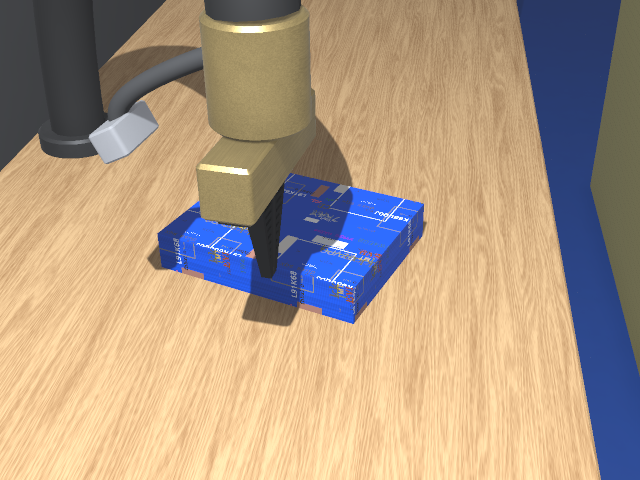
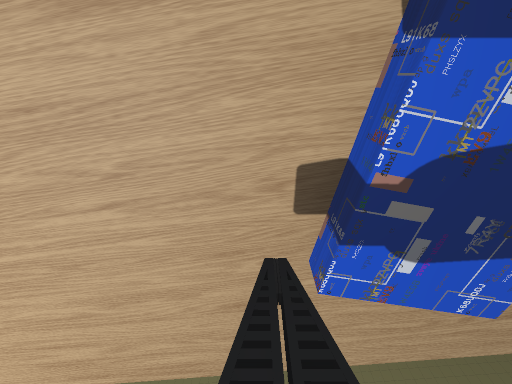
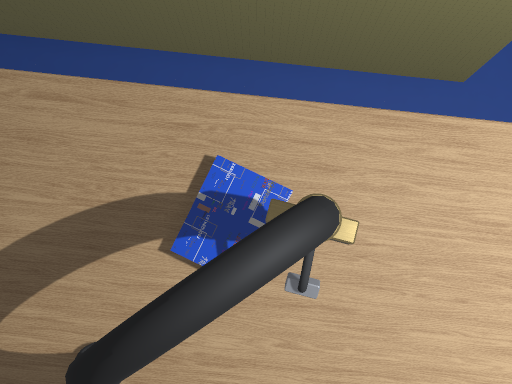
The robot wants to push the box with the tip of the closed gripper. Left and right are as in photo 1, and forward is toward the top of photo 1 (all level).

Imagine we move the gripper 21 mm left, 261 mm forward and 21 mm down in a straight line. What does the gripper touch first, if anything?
Nothing
